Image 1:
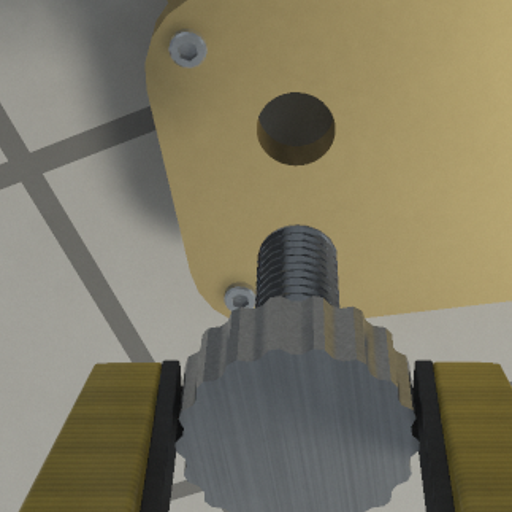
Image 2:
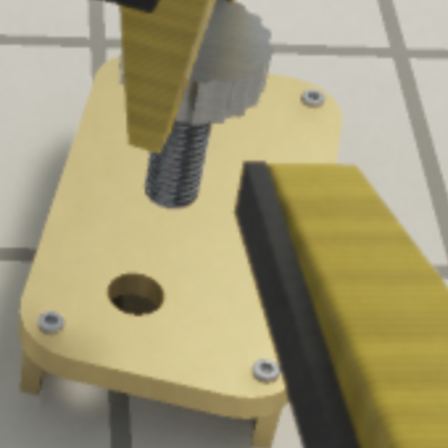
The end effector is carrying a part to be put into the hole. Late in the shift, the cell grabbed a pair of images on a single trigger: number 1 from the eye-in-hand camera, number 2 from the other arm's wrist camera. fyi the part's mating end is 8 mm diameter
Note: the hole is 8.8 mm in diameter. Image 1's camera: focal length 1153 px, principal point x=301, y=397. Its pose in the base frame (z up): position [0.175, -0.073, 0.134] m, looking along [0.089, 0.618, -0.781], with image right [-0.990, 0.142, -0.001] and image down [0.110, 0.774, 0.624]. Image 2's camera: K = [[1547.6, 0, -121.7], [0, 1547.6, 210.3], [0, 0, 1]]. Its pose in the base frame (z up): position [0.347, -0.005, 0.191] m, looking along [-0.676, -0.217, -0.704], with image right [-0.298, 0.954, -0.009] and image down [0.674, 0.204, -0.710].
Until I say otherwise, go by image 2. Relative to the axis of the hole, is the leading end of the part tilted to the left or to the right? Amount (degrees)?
0°
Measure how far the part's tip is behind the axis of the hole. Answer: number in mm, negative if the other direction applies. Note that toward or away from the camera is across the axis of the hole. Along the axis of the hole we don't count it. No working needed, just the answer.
-0.3
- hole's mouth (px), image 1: x=296, y=129
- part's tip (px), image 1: x=297, y=257
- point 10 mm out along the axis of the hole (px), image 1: x=295, y=172
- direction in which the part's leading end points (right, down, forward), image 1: [0.00, -0.62, 0.78]
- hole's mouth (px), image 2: x=135, y=294
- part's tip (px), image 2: x=171, y=191
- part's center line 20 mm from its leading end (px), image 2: x=190, y=83
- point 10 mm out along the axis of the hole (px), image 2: x=143, y=248
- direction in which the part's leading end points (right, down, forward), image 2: [0.01, 0.71, 0.70]
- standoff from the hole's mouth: 22.6 mm
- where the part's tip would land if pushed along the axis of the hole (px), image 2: x=152, y=298
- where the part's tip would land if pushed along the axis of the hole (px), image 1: x=297, y=151
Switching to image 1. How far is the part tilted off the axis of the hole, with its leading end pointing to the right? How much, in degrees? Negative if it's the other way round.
0
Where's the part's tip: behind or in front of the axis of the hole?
behind
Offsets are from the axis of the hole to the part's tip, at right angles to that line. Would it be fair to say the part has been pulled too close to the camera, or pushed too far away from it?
pushed
